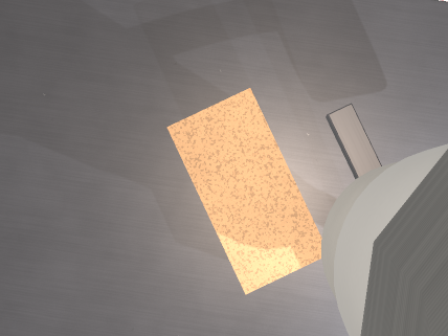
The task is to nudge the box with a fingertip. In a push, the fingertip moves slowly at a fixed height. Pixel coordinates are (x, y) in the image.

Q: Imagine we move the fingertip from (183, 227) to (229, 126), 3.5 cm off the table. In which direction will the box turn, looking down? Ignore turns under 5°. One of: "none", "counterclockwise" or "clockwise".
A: clockwise
